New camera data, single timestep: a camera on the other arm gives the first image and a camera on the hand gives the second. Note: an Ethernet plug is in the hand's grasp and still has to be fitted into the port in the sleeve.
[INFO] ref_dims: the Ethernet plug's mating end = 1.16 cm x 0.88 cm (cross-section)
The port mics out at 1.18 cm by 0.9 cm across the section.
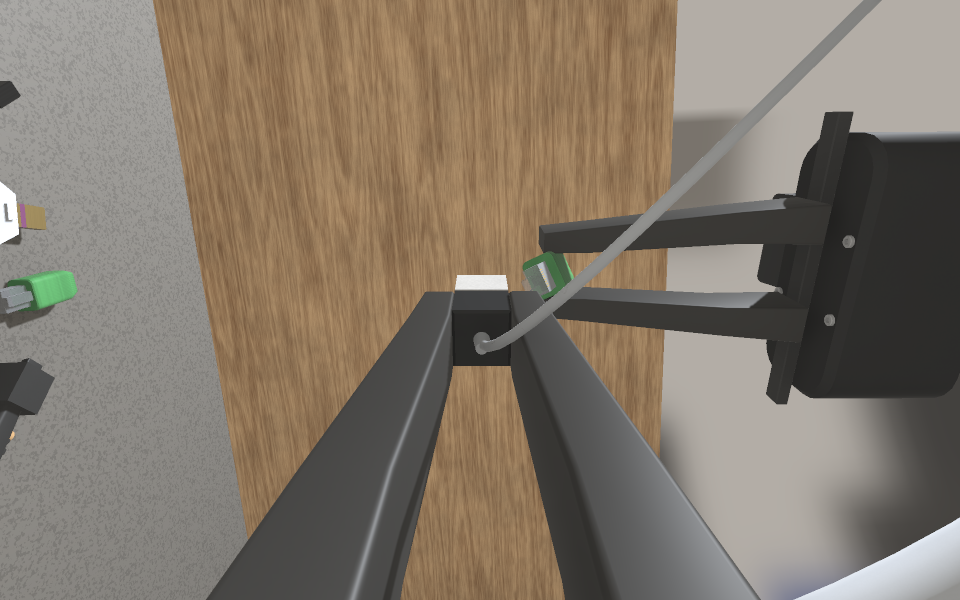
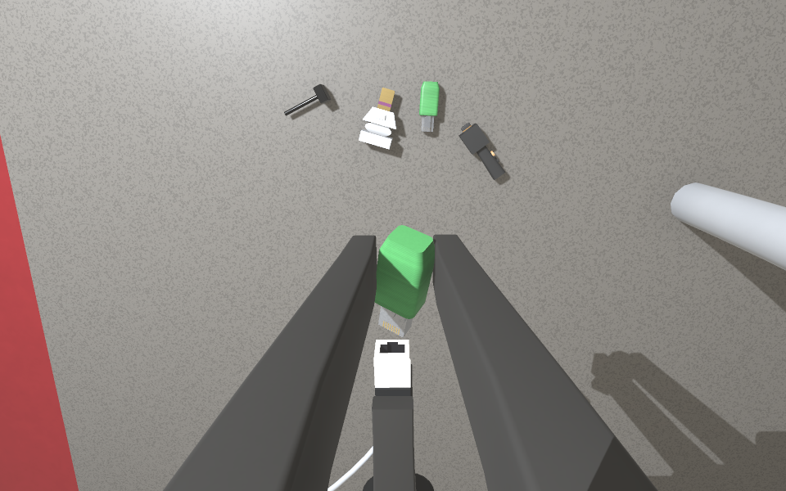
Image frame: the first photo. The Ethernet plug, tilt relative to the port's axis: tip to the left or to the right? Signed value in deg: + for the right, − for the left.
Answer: -17

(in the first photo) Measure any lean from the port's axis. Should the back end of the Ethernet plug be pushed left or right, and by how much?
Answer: Left, 17°

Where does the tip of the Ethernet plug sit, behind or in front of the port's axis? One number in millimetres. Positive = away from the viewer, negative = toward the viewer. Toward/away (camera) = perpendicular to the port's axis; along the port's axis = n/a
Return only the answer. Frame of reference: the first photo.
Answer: 5.7

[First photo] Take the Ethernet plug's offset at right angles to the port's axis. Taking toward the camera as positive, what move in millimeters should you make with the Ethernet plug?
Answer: 5.7 mm

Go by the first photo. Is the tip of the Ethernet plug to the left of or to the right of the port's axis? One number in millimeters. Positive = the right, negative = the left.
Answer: 20.3

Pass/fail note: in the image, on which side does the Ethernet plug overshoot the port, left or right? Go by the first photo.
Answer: Right

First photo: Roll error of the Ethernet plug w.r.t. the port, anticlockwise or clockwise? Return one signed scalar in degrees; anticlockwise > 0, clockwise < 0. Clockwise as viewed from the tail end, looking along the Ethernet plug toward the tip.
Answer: -27

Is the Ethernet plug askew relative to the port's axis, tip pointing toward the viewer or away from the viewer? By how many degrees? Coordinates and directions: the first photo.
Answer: 12 degrees toward

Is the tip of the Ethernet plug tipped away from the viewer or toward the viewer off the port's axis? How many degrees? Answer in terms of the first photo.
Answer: 12 degrees toward
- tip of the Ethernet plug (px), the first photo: (535, 281)
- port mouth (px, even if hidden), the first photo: (481, 298)
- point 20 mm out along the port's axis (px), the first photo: (481, 281)
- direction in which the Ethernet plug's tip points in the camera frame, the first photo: [-0.32, 0.18, -0.93]
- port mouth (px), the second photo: (392, 348)
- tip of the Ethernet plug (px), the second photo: (394, 326)
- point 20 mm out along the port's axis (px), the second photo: (391, 311)
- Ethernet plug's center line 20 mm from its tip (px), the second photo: (400, 291)
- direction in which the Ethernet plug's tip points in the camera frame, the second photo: [-0.12, 0.77, 0.62]
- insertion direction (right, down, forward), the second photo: [0.02, 0.94, 0.34]
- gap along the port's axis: 25.0 mm
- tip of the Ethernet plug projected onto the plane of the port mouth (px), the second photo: (395, 377)
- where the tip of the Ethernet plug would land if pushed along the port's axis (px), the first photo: (543, 303)

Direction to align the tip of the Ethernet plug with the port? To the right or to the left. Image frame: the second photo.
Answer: left

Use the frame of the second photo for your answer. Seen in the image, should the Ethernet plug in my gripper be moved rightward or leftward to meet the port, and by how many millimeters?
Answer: Leftward, 1.1 mm

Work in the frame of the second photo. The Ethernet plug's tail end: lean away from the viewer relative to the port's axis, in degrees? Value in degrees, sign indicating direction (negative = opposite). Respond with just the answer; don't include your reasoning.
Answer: -19

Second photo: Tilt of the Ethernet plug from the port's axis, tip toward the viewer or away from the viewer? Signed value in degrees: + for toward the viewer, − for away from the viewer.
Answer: -19

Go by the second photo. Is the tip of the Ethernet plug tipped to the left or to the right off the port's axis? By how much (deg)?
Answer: 8 degrees left
